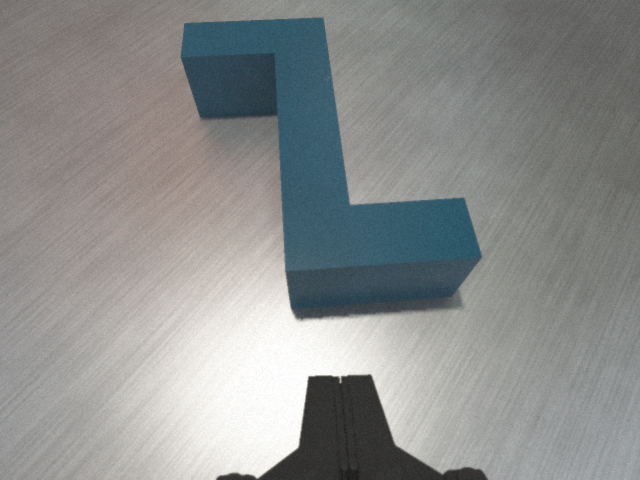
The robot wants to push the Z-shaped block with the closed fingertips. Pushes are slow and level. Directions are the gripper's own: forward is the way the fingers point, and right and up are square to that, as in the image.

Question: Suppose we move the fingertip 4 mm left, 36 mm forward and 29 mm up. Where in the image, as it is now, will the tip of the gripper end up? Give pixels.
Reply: [320, 235]

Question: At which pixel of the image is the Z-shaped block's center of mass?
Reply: [308, 150]

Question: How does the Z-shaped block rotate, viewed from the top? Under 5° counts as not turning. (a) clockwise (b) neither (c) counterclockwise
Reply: b

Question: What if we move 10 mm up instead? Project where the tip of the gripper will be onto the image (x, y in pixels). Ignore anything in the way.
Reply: [340, 359]

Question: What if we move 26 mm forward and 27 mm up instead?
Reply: [335, 254]
